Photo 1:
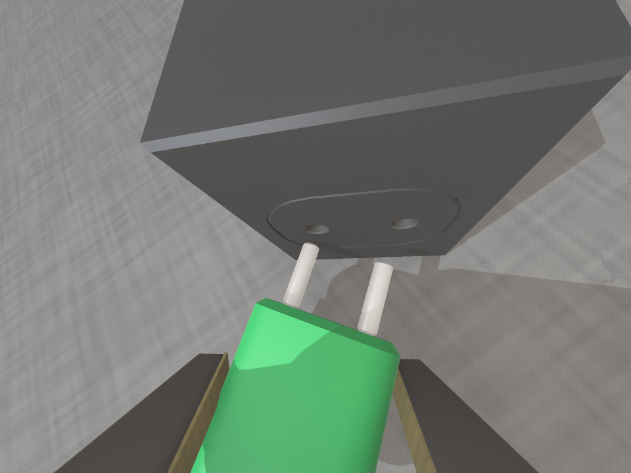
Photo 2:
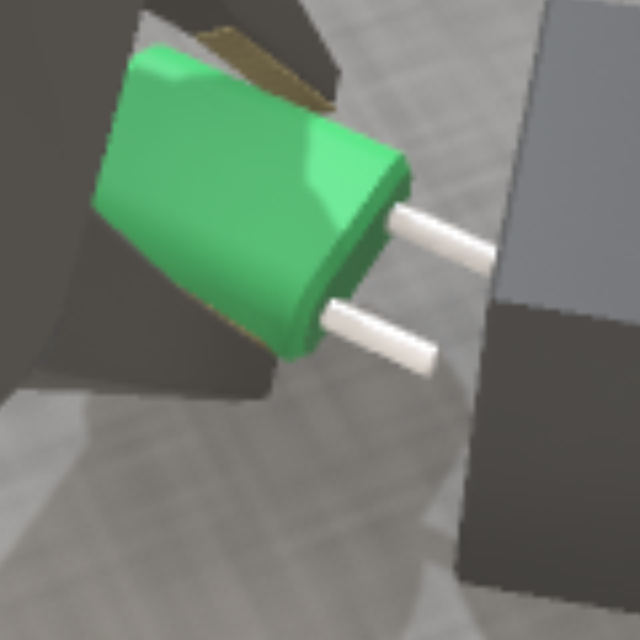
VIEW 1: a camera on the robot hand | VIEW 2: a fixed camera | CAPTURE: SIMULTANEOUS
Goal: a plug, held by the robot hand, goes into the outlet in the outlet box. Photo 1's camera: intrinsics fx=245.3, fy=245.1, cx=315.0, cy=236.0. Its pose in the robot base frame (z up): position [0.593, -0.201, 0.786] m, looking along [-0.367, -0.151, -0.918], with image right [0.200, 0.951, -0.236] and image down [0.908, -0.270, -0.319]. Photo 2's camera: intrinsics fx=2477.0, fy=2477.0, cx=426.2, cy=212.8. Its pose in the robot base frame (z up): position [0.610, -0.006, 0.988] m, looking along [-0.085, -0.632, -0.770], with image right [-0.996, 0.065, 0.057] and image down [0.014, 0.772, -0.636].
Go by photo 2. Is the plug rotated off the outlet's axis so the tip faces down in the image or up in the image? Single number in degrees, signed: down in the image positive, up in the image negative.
15.2

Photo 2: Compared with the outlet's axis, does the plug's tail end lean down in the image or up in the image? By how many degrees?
up, 15.2°

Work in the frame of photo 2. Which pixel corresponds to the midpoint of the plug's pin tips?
(468, 313)

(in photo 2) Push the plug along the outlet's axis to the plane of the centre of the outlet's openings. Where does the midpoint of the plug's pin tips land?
(496, 317)

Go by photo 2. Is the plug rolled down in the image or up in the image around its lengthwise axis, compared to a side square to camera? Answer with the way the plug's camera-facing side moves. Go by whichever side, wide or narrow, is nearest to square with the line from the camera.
up

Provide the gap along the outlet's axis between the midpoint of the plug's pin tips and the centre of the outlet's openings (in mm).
4 mm

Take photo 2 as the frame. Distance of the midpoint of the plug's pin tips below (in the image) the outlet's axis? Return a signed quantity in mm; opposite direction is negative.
2

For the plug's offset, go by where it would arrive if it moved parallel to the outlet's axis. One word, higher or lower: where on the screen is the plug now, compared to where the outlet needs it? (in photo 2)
lower

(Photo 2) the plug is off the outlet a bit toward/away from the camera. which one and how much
away, 9 mm

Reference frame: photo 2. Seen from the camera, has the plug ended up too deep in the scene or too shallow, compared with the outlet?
Too deep

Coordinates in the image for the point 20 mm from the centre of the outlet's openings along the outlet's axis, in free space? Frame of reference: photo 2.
(345, 273)

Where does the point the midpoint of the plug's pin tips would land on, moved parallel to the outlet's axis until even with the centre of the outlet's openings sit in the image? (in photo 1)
(346, 240)

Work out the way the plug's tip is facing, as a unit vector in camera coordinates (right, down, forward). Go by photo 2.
[0.89, 0.41, -0.21]

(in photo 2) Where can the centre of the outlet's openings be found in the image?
(497, 298)

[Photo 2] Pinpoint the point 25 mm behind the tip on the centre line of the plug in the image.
(304, 236)

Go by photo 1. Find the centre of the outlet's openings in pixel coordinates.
(358, 227)

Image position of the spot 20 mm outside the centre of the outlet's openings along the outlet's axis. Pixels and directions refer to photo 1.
(361, 322)

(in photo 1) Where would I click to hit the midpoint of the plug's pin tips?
(346, 253)

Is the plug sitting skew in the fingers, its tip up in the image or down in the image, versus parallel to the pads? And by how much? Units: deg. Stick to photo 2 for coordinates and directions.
down, 17.4°

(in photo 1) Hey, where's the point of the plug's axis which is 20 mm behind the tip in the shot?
(321, 334)

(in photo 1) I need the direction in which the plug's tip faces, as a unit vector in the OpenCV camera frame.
[0.32, -0.90, 0.28]

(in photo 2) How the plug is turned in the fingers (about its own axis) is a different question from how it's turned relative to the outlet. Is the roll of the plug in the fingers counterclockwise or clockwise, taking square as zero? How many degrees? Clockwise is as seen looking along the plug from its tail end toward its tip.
counterclockwise, 14.1°

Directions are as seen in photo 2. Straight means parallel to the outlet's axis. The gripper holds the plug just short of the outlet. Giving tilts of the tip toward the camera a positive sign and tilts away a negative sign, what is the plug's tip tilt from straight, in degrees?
+8.7°

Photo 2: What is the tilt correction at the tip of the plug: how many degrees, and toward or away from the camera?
8.7° away from the camera

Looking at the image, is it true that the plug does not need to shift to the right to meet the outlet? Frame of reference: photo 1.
No
